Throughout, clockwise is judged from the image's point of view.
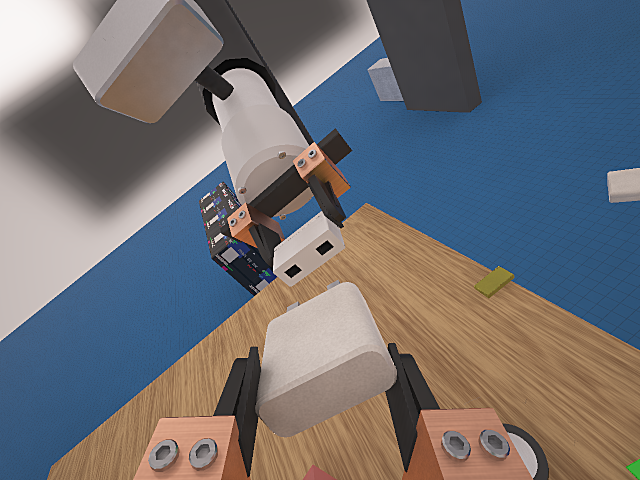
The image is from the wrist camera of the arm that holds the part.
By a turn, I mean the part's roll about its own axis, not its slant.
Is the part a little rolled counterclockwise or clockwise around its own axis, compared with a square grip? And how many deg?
29° counterclockwise
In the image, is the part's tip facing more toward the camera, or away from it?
away
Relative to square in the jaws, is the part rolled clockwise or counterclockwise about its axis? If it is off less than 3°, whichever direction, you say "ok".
counterclockwise
